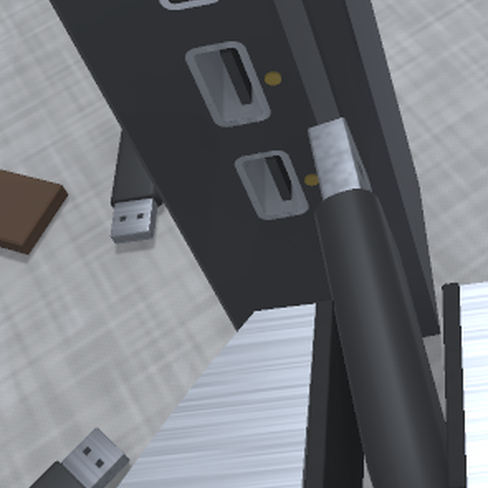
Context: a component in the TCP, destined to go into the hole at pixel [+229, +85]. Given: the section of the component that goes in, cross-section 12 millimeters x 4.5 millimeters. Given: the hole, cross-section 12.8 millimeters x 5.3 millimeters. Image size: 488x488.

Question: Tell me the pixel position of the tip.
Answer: (338, 154)
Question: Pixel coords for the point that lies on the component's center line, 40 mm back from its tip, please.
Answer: (413, 465)
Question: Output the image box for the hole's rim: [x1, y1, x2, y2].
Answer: [192, 46, 264, 122]
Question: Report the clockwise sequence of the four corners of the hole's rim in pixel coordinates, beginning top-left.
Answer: (192, 54), (236, 46), (264, 114), (223, 122)
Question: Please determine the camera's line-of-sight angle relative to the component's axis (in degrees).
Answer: 47°
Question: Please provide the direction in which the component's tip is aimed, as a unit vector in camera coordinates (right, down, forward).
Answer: [-0.21, -0.66, 0.72]
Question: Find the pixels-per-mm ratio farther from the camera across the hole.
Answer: 5.6
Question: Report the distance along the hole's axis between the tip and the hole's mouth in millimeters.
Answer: 9 mm
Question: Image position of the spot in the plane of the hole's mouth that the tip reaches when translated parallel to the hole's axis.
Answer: (333, 94)
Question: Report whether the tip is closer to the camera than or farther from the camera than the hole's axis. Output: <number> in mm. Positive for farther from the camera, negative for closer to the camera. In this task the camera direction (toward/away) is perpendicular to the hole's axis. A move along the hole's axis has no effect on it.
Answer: 3
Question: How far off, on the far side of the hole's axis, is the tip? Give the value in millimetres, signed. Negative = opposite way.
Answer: 3
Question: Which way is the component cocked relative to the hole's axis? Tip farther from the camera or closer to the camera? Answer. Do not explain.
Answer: farther
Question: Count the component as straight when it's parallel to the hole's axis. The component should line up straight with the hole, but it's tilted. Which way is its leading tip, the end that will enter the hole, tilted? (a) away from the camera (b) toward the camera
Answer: a
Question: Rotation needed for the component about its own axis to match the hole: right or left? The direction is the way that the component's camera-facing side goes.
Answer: right
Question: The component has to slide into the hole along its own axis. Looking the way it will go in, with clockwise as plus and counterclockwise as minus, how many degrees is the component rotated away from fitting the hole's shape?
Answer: -3°
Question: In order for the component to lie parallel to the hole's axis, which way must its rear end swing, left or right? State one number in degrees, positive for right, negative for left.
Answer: -6
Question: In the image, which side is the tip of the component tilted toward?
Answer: Left
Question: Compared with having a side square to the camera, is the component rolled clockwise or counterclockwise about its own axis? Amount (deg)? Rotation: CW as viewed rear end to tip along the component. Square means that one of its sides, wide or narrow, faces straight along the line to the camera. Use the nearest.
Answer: counterclockwise, 6°
